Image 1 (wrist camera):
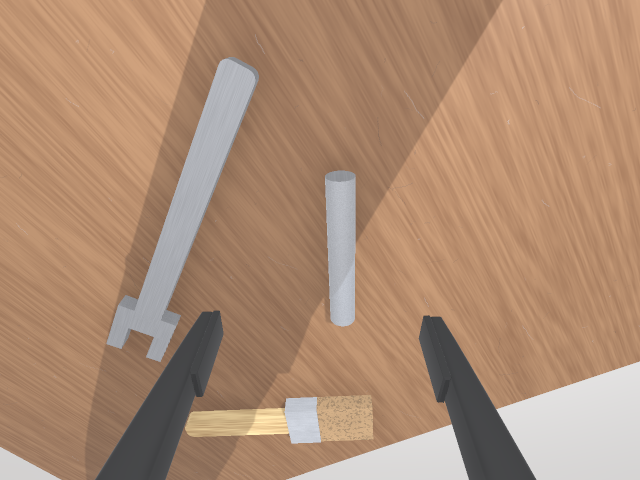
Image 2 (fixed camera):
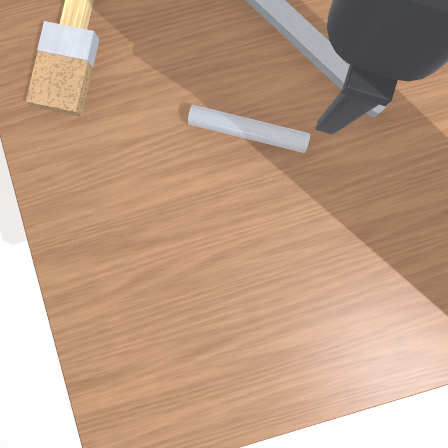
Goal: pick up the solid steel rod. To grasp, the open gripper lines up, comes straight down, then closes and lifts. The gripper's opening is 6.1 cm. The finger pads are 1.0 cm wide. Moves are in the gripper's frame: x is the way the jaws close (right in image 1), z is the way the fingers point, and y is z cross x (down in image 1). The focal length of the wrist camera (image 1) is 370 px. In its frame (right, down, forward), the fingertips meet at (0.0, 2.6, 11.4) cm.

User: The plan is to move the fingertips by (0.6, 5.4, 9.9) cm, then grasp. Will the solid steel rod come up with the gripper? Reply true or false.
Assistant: false

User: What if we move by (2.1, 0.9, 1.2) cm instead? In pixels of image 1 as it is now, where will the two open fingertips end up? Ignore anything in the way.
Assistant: (293, 318) and (469, 322)

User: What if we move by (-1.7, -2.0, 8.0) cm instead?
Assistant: (223, 168) and (353, 171)
